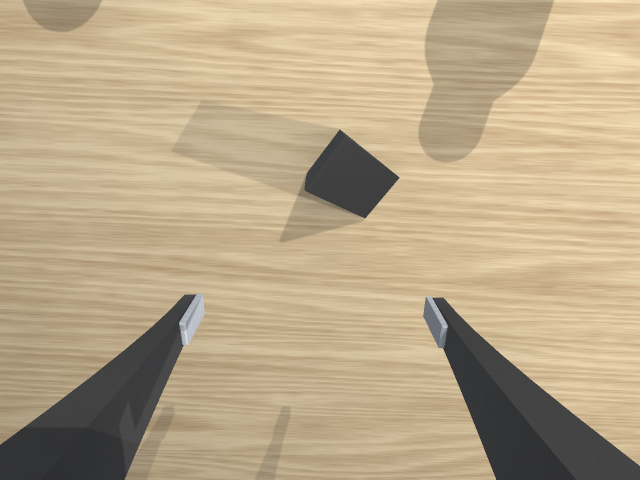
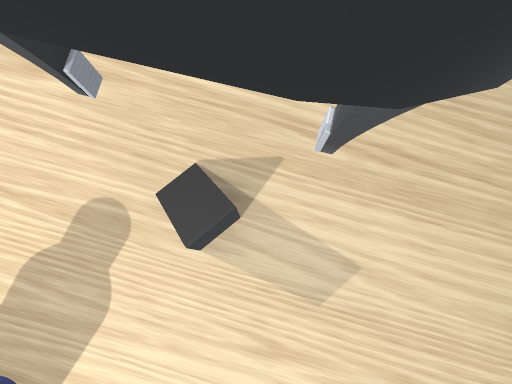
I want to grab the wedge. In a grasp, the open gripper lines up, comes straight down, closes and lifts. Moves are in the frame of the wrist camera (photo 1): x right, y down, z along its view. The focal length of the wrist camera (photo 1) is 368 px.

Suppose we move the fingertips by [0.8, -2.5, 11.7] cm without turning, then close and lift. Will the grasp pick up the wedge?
No.

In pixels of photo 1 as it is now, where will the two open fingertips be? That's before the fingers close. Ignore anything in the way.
[277, 229] and [383, 231]

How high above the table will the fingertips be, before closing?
2.1 cm

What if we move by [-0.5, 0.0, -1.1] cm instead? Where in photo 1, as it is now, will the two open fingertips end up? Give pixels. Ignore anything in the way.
[171, 310] and [415, 313]

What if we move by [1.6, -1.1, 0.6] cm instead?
[261, 263] and [468, 266]

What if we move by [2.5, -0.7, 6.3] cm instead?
[302, 265] and [440, 267]
